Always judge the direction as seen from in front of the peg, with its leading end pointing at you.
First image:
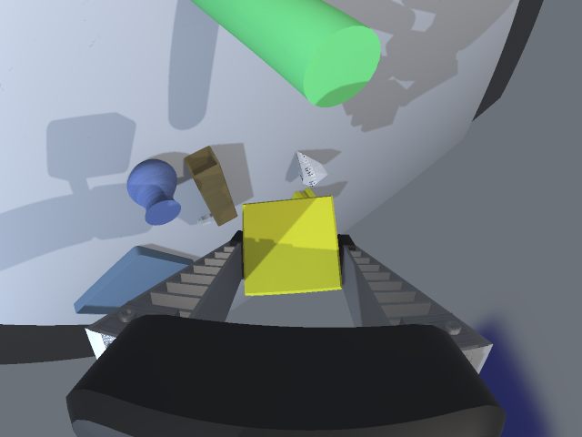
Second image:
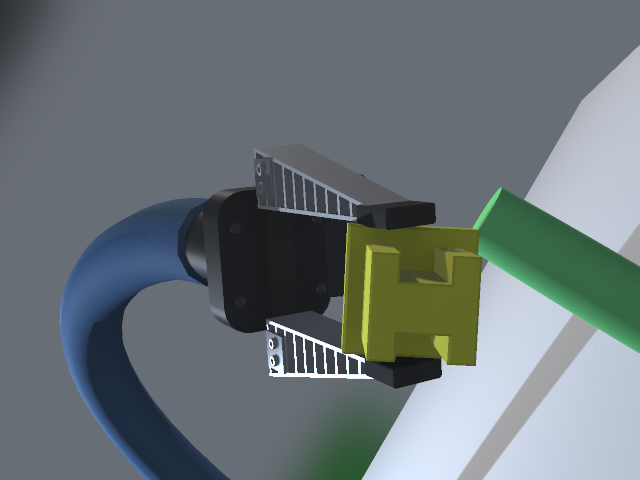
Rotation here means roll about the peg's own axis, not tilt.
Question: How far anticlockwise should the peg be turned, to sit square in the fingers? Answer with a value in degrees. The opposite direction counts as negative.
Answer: 6
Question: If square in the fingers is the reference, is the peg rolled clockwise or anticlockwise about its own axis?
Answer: clockwise
